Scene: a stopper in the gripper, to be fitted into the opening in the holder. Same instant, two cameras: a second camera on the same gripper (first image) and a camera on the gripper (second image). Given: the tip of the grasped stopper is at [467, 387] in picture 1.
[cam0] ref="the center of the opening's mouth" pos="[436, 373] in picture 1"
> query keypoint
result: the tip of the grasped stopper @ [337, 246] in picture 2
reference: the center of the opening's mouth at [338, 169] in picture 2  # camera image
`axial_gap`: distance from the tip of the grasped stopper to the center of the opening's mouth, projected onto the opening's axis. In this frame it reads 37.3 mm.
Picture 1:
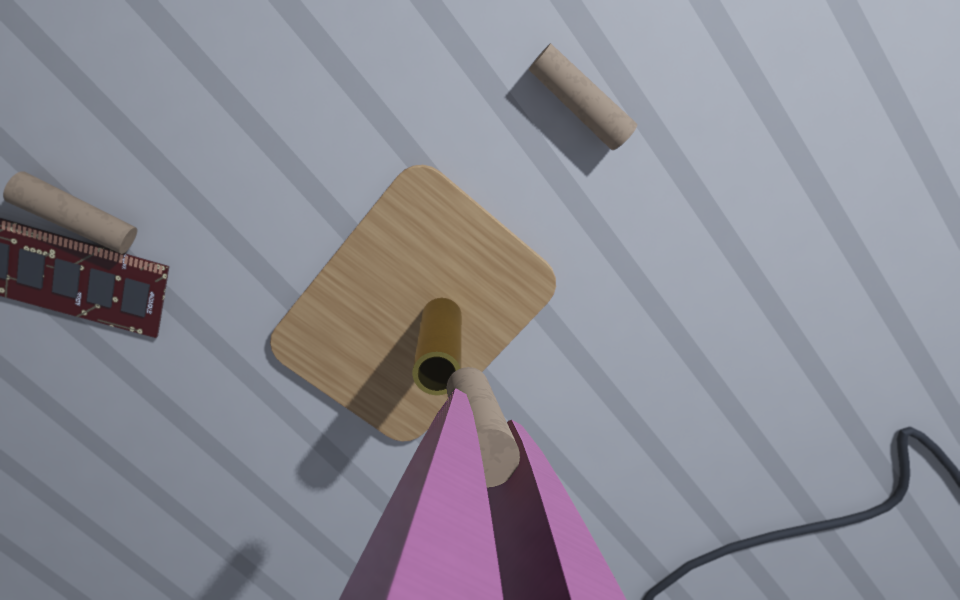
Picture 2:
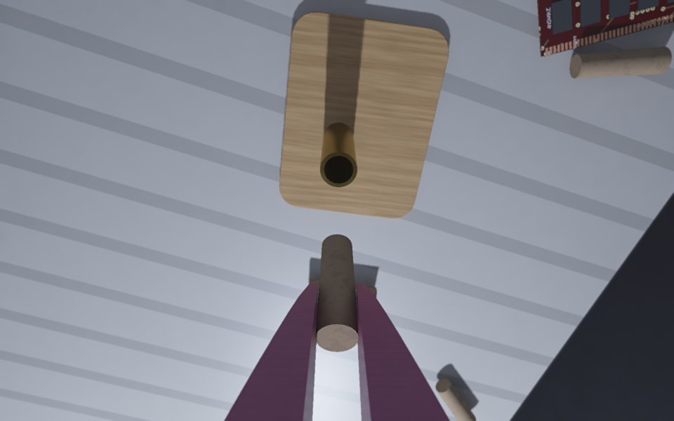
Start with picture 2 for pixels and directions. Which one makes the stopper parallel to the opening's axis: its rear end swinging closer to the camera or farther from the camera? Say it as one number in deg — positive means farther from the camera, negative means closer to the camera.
-10
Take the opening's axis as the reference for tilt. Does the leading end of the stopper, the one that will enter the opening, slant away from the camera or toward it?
toward
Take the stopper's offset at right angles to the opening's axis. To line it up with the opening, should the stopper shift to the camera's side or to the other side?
the camera's side
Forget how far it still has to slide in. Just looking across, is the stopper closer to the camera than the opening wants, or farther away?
farther away
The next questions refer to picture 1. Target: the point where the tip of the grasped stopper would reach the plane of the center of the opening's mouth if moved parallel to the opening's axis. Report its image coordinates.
[466, 334]
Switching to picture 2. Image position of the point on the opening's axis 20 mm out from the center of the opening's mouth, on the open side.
[338, 186]
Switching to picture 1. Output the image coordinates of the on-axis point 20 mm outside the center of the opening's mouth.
[434, 402]
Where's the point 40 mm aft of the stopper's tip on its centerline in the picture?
[486, 449]
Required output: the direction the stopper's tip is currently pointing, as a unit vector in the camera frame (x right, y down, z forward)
[-0.12, -0.21, 0.97]
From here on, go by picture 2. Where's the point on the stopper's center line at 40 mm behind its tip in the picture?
[336, 327]
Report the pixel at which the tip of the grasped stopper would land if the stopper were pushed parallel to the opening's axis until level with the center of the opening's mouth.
[337, 206]
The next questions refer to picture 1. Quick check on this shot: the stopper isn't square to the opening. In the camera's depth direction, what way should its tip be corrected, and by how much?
Toward the camera, 9°
